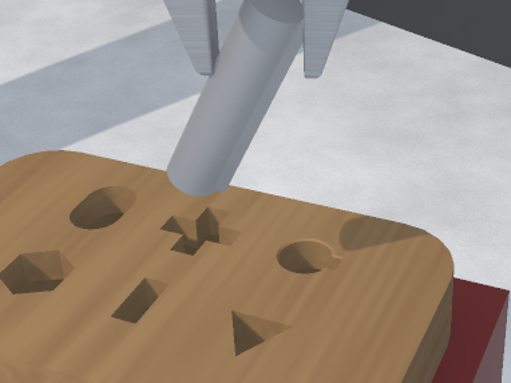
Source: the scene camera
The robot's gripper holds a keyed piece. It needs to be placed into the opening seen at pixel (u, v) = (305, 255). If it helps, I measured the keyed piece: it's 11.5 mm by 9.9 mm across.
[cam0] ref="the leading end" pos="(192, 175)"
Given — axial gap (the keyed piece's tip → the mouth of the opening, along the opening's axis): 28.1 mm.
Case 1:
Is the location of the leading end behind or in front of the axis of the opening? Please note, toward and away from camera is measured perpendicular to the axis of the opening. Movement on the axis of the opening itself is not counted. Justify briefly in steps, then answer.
Leading end at (192, 175), opening at (305, 255)
Gap along the axis ≈ 28.1 mm
Pushed straight in, it lands at (203, 296)
Its miss has a component of 33.5 px toward the viewer
Scale that way ≈ 3.08 px/mm
Offset = 33.5 / 3.08 = 10.9 mm
So: in front
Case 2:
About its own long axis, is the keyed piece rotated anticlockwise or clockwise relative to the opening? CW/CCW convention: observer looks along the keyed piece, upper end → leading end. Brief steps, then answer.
Across its leading end, its midline runs from (163, 164) to (221, 187)
Matched to the opening, that would run from (166, 158) to (218, 193)
So it's rolled about 17° anticlockwise
So: anticlockwise
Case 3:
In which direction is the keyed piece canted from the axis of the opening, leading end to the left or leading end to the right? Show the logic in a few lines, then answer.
Leading end at (192, 175)
30 mm back along its center line: (250, 55)
If it were straight, that would be at (178, 26)
The difference has a component of 70.6 px to the right
At about 5.97 px/mm, that's 70.6 / 5.97 = 11.8 mm
Its upper end leans asin(11.8 / 30) = 23° that way, so its leading end points to the left
So: left
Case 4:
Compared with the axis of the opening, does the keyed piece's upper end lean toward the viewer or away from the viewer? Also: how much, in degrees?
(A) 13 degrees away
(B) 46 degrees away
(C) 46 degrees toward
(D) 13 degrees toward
D
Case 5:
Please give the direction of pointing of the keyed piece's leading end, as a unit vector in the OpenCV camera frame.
[-0.39, 0.70, 0.60]
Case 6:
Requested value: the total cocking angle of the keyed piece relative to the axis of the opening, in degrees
27
